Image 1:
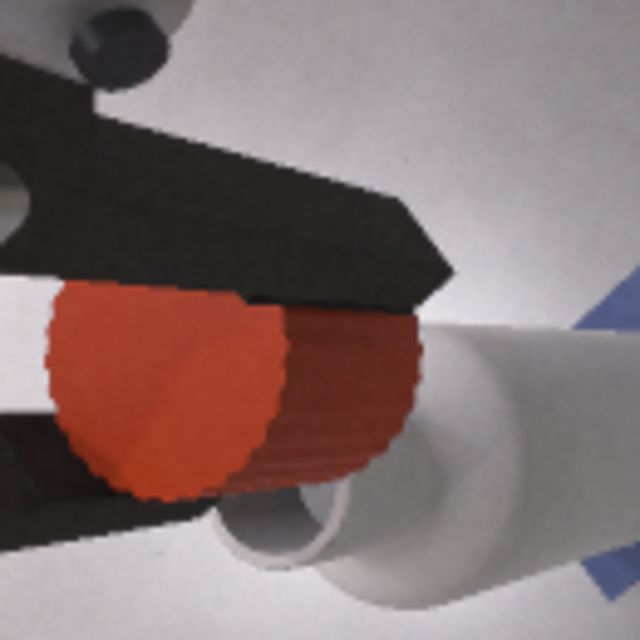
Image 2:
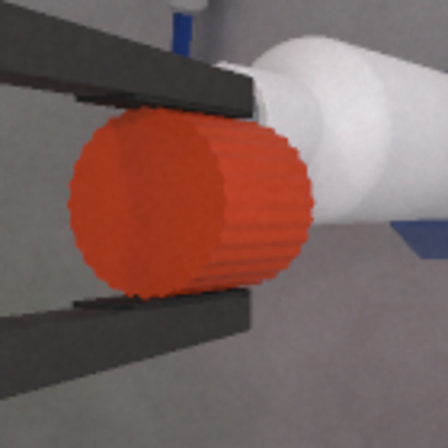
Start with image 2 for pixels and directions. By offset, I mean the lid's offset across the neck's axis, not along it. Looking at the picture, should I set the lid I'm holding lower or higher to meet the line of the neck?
higher
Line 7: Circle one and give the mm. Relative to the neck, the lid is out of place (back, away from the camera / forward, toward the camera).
Forward, toward the camera, 6.4 mm
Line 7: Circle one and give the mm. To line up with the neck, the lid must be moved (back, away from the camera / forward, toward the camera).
Back, away from the camera, 6.4 mm
